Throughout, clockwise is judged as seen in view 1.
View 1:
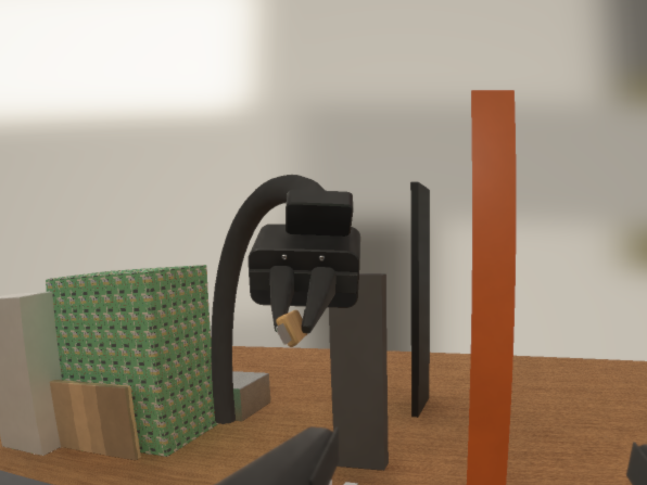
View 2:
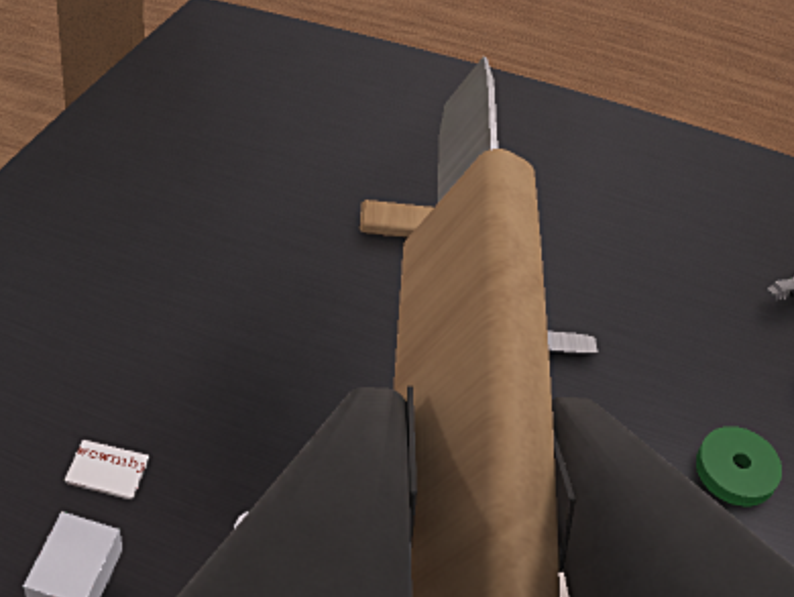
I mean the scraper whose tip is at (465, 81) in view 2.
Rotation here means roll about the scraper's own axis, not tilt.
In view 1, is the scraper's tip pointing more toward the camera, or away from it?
Toward

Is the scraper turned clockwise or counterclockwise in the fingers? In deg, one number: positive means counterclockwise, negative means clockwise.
+29
